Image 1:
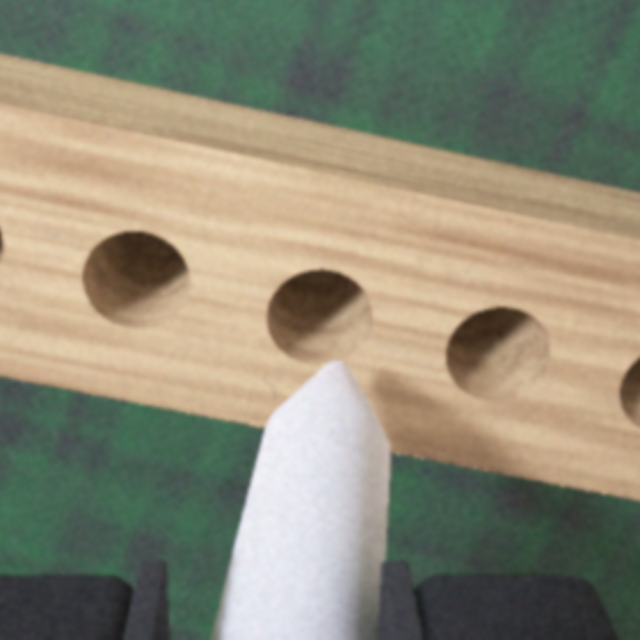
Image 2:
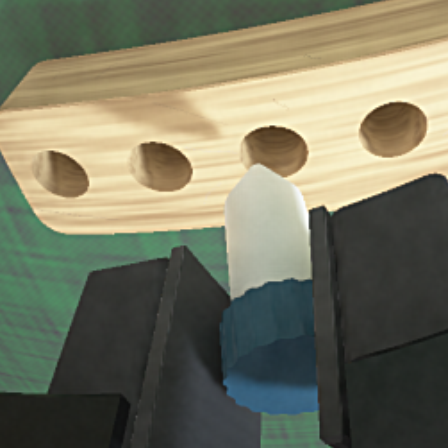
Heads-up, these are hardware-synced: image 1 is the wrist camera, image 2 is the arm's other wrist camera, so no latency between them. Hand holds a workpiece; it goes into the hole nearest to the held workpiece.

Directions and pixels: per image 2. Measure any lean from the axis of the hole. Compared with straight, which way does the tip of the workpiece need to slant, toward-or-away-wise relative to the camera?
Toward the camera
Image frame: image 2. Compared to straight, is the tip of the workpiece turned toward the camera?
No
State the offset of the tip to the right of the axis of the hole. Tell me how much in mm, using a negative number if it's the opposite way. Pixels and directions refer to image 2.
-2.8
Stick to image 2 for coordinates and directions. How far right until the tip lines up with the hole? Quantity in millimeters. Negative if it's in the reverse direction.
2.8
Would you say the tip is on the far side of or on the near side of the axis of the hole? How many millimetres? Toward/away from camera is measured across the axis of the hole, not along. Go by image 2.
1.5 mm to the near side
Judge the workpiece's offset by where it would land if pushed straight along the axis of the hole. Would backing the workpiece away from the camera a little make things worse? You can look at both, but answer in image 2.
No
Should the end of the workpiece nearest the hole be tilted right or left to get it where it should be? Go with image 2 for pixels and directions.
right
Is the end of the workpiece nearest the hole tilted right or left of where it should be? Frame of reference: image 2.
left
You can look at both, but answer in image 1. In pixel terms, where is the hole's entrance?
[319, 317]
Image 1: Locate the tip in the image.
[338, 372]
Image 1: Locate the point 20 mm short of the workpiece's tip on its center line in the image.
[315, 517]
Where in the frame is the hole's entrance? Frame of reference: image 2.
[273, 153]
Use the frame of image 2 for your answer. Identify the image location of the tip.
[257, 171]
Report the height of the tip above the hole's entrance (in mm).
7.5
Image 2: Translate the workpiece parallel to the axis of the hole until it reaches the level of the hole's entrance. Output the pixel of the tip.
[259, 146]
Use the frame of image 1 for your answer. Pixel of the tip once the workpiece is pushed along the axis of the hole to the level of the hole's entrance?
[333, 336]
